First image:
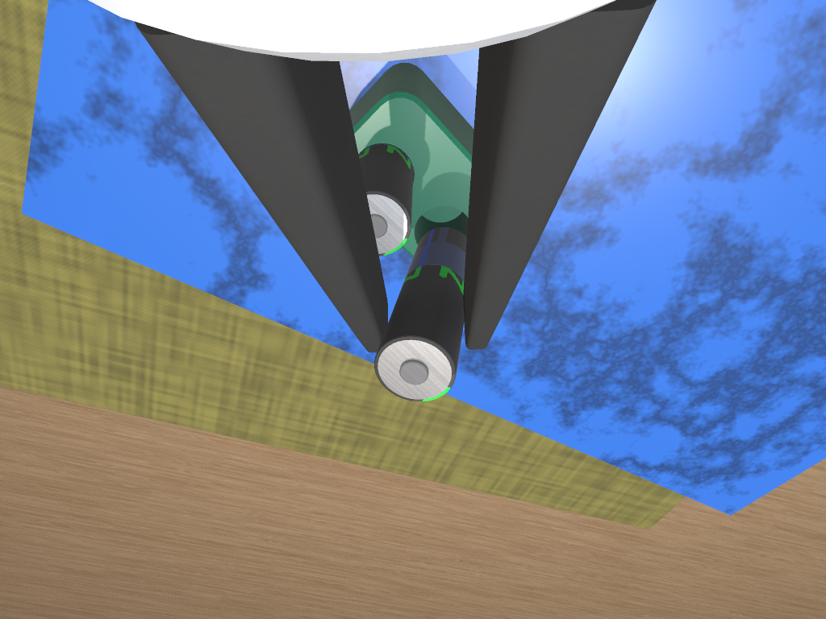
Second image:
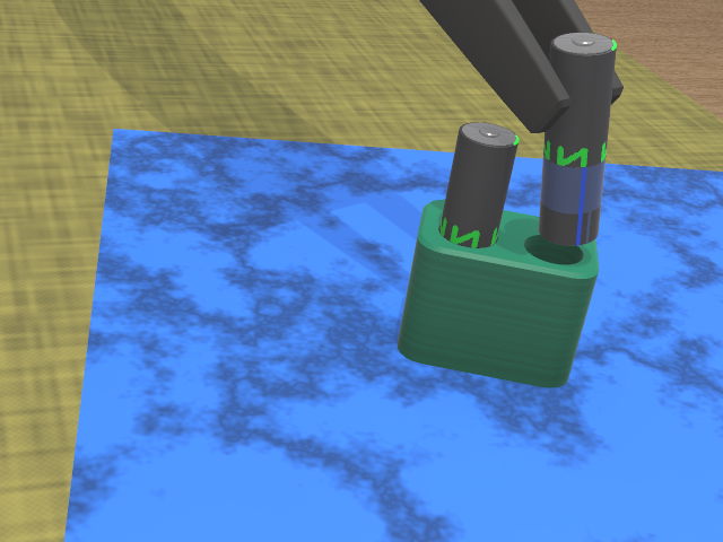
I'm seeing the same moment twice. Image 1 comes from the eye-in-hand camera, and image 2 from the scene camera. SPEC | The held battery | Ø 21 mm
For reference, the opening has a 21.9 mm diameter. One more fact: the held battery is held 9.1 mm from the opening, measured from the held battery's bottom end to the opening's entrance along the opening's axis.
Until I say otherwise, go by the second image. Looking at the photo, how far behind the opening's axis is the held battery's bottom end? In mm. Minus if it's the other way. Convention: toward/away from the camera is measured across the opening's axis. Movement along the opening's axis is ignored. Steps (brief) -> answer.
The second image: leading end at (568, 231), opening at (553, 249)
The first image: leading end at (445, 253), opening at (443, 232)
Let g be the gap along the axis, d the offset away from the second image's camera, and s the offset to the right in the second image
s ≈ 3.4 mm
In the second image it looks 7.3 mm out along the axis: 0.89 g + 0.45 d = 7.3
In the first image it looks 0.2 mm across the axis (right is positive): 0.85 d + 0.52 s = 0.2
Solving: g = 9.1 mm, d = -1.8 mm
So: -1.8
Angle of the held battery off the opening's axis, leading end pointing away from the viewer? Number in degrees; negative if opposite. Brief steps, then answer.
Leading end at (568, 231)
50 mm back along its center line: (578, 100)
If it were straight, that would be at (602, 100)
The difference has a component of 3.7 px toward the viewer
At about 0.99 px/mm, that's 3.7 / 0.99 = 3.7 mm
Its rear end leans asin(3.7 / 50) = 4° that way, so its leading end points away from the viewer
So: 4
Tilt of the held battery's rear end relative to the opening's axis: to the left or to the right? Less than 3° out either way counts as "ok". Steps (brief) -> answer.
Leading end at (568, 231)
50 mm back along its center line: (578, 100)
If it were straight, that would be at (602, 100)
The difference has a component of 22.9 px to the left
At about 3.05 px/mm, that's 22.9 / 3.05 = 7.5 mm
Its rear end leans asin(7.5 / 50) = 9° that way, so its leading end points to the right
So: left
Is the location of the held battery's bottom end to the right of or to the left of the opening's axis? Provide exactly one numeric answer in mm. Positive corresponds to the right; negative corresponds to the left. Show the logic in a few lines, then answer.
Leading end at (568, 231), opening at (553, 249)
Gap along the axis ≈ 9.1 mm
Pushed straight in, it lands at (562, 253)
Its miss has a component of 9.6 px to the right
Scale that way ≈ 2.82 px/mm
Offset = 9.6 / 2.82 = 3.4 mm
So: 3.4
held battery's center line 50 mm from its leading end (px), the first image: (425, 327)
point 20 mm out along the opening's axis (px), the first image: (445, 259)
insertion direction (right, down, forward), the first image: [0.01, -0.60, 0.80]
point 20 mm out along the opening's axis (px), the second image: (566, 200)
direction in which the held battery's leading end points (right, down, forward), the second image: [0.03, 0.85, 0.52]
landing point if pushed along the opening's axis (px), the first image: (444, 241)
